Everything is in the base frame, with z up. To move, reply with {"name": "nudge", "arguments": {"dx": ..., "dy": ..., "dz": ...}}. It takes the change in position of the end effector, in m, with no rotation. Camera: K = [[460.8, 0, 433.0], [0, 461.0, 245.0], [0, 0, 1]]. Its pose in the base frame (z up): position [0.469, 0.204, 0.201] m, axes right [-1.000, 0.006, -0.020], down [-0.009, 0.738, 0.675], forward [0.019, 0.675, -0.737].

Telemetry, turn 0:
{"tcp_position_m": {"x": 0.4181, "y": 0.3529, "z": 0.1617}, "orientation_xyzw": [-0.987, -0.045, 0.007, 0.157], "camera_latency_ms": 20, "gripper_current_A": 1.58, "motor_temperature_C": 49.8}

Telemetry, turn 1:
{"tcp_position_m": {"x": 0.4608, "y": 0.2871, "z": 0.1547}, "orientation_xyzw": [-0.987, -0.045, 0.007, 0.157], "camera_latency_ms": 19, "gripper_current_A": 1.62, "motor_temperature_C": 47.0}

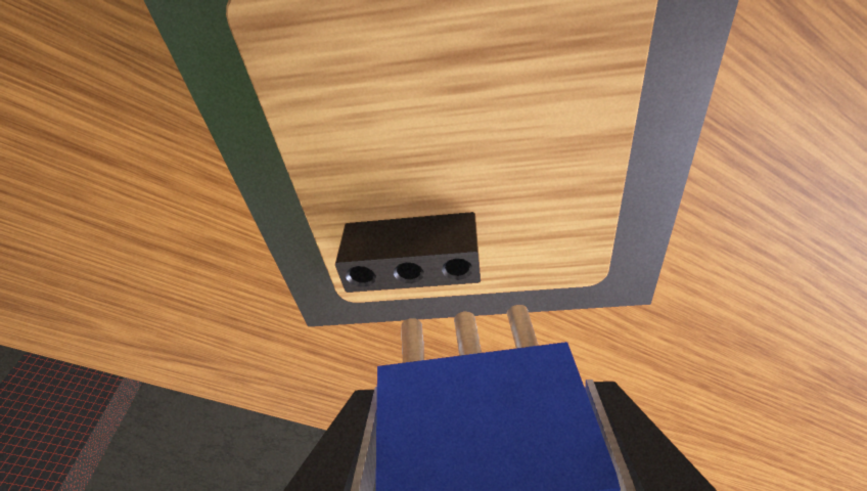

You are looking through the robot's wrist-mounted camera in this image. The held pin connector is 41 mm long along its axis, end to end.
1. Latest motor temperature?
47.0 C
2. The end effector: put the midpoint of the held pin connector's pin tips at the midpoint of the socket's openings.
{"name": "nudge", "arguments": {"dx": 0.0133, "dy": -0.0009, "dz": -0.0132}}
